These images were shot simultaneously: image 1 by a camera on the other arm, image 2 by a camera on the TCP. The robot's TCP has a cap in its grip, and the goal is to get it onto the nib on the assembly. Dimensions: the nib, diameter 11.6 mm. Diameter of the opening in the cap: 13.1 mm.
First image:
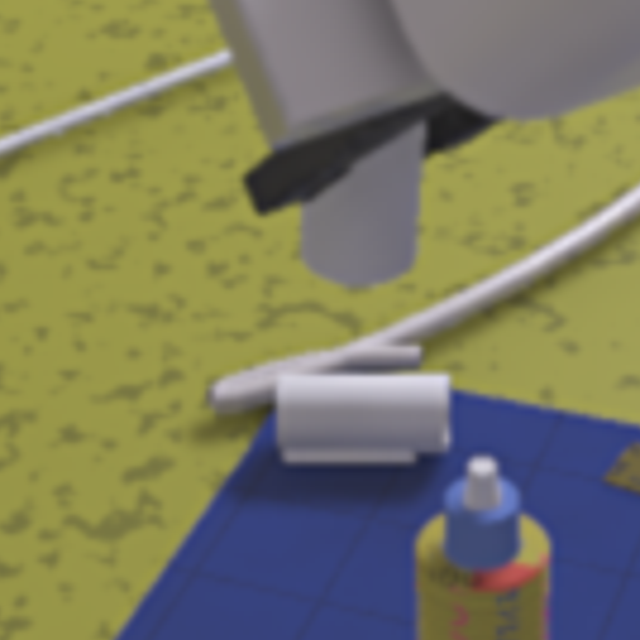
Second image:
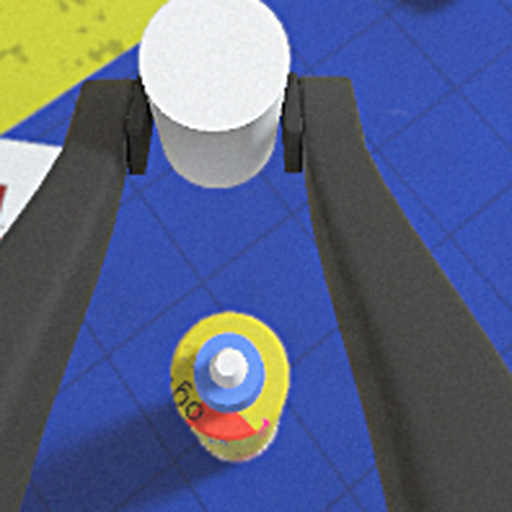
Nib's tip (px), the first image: (482,466)
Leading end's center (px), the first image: (358,252)
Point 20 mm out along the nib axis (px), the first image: (482,348)
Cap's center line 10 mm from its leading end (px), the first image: (360,194)
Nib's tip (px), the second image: (227,363)
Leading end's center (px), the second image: (218,130)
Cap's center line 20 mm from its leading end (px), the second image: (216,96)
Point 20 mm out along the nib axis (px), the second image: (224,345)
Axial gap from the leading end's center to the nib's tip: 20.6 mm
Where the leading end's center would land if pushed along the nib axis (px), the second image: (221,170)
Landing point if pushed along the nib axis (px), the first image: (363,369)
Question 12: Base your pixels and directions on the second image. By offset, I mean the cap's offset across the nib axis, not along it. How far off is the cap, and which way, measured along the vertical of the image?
29.9 mm toward the top
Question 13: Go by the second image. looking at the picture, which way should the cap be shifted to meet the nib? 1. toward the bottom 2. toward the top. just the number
1
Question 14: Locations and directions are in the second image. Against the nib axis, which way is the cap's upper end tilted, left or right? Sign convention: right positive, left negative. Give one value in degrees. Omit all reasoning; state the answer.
1
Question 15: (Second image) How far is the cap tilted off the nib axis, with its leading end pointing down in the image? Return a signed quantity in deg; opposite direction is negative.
-6
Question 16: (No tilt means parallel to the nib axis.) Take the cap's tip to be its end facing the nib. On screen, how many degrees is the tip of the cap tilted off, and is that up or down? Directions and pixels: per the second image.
6°, up
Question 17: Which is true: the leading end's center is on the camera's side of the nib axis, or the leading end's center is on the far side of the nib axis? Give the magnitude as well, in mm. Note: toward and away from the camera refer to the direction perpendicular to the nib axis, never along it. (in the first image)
24.5 mm to the far side
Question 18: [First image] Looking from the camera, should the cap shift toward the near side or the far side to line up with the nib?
Near side
